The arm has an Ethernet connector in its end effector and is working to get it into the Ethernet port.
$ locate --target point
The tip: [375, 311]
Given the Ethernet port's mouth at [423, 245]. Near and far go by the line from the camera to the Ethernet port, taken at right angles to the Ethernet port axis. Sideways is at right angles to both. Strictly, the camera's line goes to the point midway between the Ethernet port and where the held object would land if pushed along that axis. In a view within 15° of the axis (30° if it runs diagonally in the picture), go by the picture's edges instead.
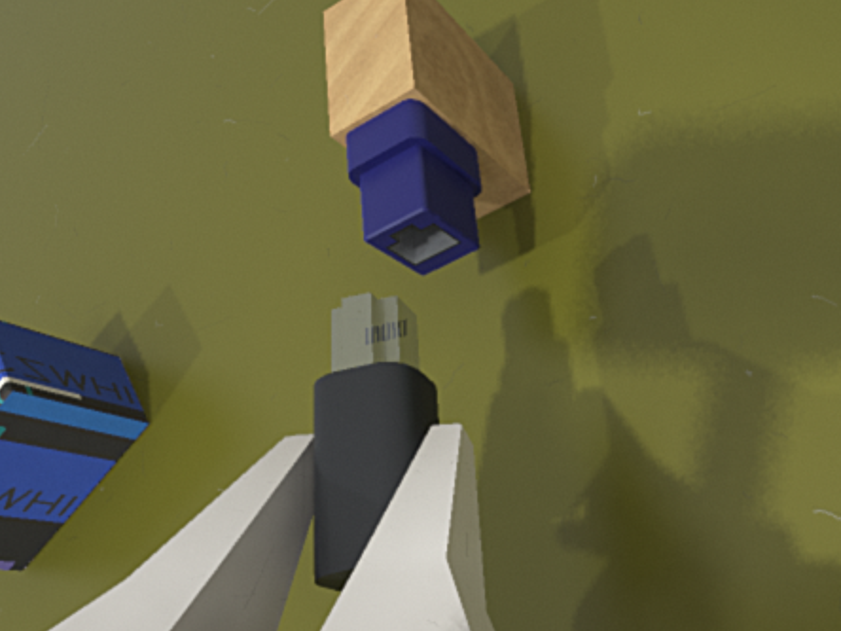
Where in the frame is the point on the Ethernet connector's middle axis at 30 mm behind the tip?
[380, 465]

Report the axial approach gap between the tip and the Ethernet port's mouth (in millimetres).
23.8 mm

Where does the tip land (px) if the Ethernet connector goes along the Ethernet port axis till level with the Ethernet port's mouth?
[367, 203]

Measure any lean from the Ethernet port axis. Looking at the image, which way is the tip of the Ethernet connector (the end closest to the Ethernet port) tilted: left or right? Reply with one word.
right

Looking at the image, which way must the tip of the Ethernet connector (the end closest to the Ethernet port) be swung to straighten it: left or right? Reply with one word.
left

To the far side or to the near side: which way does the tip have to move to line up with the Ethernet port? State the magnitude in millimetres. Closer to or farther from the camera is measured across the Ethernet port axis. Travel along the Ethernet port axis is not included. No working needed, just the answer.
far side, 11.3 mm

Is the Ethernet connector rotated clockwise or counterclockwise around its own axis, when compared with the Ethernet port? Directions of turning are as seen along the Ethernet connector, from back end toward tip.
clockwise

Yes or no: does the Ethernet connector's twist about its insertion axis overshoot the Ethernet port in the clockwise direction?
Yes
